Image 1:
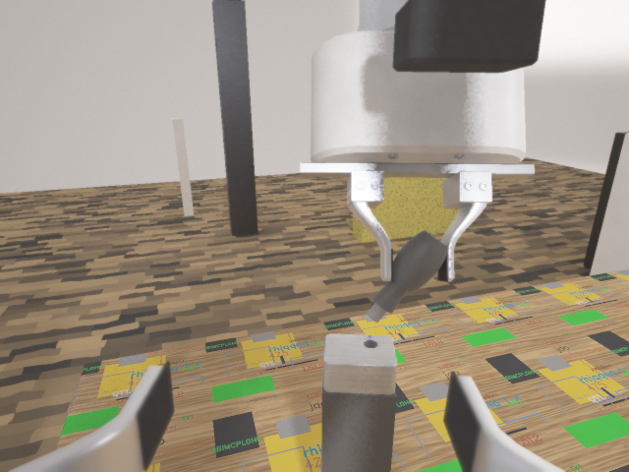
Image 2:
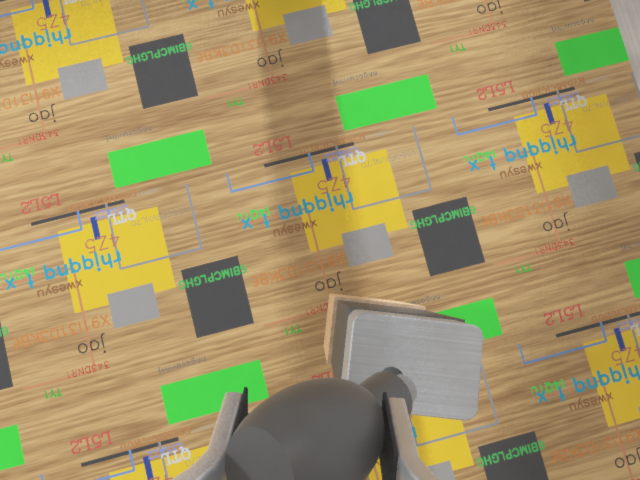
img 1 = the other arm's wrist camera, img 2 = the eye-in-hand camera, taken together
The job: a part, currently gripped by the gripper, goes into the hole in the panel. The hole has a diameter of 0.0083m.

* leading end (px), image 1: (372, 317)
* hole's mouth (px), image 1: (370, 343)
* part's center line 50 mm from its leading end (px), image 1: (427, 249)
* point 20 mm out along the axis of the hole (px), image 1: (372, 314)
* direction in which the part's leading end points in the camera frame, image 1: [-0.58, 0.79, 0.20]
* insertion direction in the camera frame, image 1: [0.01, 0.94, 0.35]
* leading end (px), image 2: (403, 389)
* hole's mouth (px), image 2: (391, 380)
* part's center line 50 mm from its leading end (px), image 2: (285, 458)
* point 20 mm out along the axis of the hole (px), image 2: (404, 396)
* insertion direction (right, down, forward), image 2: [-0.02, 0.09, 1.00]
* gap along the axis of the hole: 18.6 mm
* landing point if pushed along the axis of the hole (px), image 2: (391, 376)
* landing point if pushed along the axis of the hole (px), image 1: (371, 345)

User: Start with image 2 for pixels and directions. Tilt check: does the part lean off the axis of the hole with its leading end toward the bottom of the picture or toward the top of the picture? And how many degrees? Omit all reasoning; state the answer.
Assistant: up, 3 deg

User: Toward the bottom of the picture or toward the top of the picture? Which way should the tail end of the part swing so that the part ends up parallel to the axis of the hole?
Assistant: up

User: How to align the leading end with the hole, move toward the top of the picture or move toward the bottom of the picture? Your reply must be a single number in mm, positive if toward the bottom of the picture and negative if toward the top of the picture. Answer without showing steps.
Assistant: 1.5

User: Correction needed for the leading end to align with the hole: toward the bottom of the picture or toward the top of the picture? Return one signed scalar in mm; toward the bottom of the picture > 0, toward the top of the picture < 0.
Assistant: 1.5

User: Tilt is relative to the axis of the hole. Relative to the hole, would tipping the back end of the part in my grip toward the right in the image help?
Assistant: Yes

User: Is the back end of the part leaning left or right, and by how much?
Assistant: Left, 36°

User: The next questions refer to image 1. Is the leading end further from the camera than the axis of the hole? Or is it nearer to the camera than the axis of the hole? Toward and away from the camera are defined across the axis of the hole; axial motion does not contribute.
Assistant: nearer

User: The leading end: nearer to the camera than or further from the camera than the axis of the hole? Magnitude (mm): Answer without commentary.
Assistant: nearer, 1.4 mm
